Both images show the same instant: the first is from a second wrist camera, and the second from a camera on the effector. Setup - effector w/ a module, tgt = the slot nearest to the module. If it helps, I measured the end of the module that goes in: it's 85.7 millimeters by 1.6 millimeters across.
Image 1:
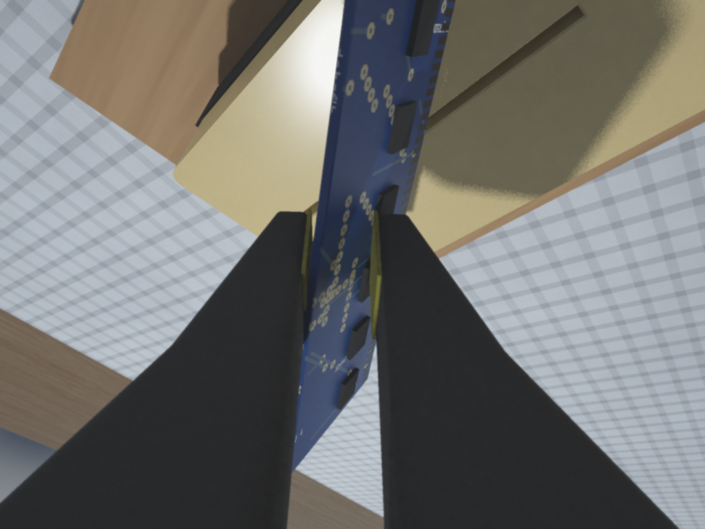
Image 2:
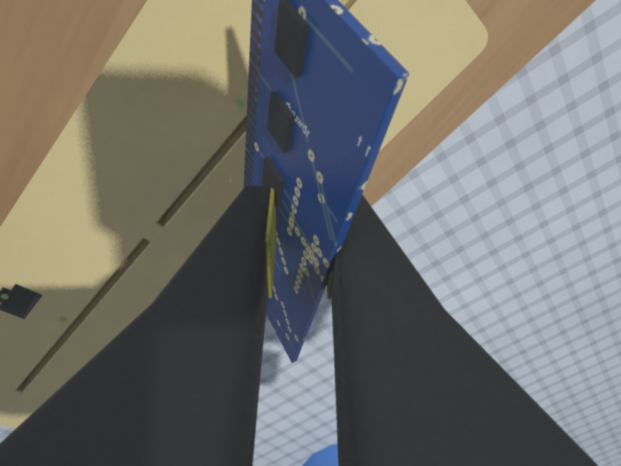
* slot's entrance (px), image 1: (399, 146)
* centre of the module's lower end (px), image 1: (401, 218)
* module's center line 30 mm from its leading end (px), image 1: (319, 281)
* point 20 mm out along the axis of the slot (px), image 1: (392, 205)
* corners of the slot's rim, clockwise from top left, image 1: (287, 224), (570, 11), (577, 21), (293, 229)
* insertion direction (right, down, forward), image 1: [0.14, -0.76, 0.63]
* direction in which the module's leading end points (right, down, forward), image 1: [0.48, -0.39, 0.79]
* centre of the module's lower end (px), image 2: (247, 158)
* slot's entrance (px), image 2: (254, 114)
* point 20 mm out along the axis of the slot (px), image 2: (257, 147)
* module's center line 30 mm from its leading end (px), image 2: (318, 273)
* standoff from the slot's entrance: 2.41 cm
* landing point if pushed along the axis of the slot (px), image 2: (245, 116)
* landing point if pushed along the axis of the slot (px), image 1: (408, 144)
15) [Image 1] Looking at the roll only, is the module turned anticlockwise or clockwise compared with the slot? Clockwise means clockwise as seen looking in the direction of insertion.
anticlockwise
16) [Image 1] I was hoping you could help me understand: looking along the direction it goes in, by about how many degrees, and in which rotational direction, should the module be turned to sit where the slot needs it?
41° clockwise
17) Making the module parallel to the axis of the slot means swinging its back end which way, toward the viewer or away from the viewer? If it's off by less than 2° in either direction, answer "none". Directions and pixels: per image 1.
away
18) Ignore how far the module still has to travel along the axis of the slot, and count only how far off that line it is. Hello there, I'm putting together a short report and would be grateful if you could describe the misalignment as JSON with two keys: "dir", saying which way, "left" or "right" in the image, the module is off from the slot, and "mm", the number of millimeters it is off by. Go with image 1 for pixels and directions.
{"dir": "right", "mm": 2.1}
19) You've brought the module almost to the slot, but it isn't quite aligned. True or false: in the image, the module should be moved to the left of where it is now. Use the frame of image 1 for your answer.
True
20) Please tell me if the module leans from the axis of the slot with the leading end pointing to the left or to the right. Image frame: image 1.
right
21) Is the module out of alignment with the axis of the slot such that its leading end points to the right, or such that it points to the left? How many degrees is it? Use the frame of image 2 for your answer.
left, 22°
